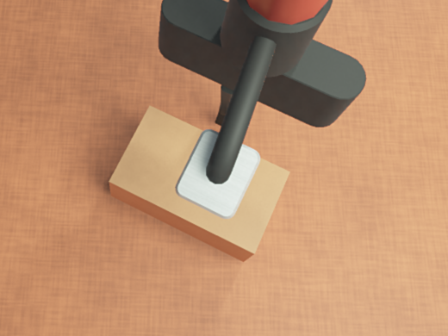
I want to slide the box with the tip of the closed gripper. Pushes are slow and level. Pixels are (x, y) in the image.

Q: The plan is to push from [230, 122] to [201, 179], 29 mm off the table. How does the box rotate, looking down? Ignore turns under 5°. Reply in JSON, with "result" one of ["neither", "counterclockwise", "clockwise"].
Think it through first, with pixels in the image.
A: In the image, it goes mostly down.
The center of mass is at [196, 184].
The push's line passes through the center of mass.
Pushing down, through the center of mass, slides it with almost no turn.
Answer: {"result": "neither"}
